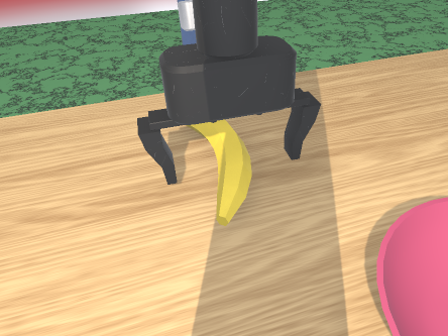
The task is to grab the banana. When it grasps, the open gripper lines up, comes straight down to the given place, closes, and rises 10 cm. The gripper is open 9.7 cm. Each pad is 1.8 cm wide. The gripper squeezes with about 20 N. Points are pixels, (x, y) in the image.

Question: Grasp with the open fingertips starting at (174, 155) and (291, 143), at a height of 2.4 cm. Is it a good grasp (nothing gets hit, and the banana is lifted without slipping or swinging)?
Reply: No
